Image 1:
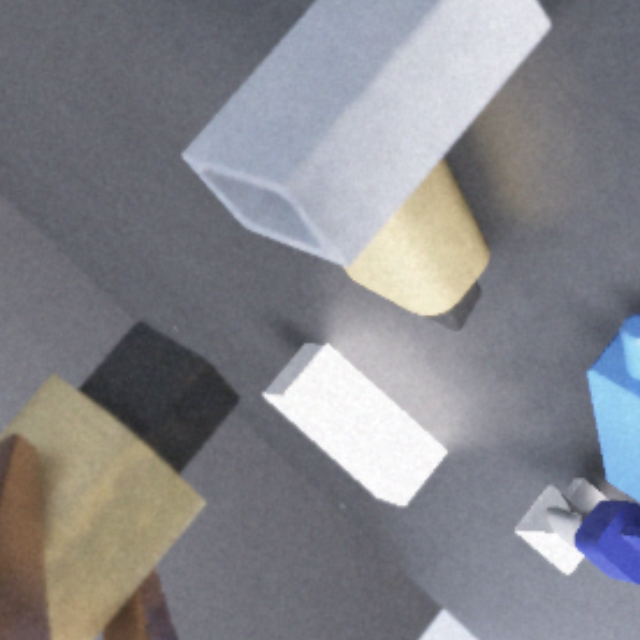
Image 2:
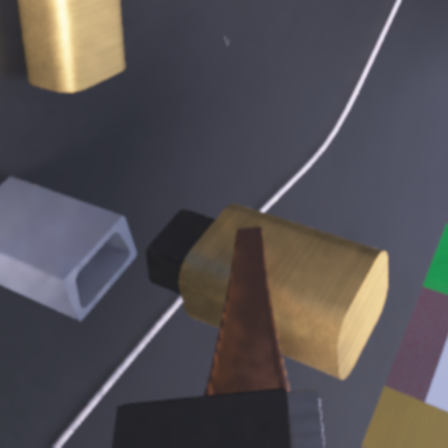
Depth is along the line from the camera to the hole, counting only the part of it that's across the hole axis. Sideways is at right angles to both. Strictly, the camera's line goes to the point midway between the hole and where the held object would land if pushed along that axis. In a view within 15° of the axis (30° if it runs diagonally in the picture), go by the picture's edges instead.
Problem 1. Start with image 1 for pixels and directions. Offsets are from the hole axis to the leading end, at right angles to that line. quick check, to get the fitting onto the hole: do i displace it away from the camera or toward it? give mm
toward the camera, 9.5 mm

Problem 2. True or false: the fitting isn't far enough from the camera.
False

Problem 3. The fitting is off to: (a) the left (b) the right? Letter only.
b

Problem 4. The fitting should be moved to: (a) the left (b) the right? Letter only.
a

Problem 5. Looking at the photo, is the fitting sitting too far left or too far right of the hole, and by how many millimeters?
Too far right, 4.7 mm
